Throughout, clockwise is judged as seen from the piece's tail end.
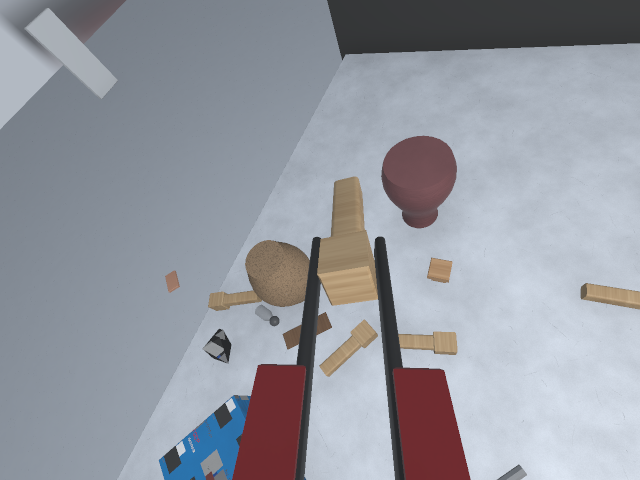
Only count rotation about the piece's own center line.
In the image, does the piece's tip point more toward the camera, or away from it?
Away
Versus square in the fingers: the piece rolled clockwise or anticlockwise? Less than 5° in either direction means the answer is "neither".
Anticlockwise
